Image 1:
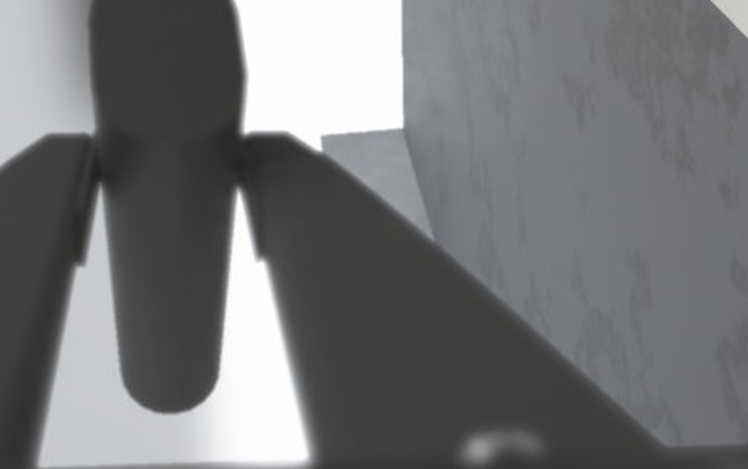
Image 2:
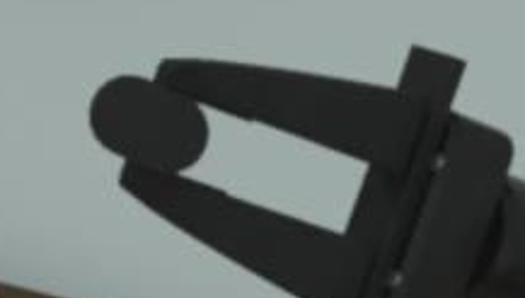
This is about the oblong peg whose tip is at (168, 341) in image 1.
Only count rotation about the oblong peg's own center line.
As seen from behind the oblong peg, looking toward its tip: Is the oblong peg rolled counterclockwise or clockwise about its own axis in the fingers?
counterclockwise
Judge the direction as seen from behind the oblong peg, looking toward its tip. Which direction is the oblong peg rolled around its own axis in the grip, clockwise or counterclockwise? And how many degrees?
3.5 deg counterclockwise
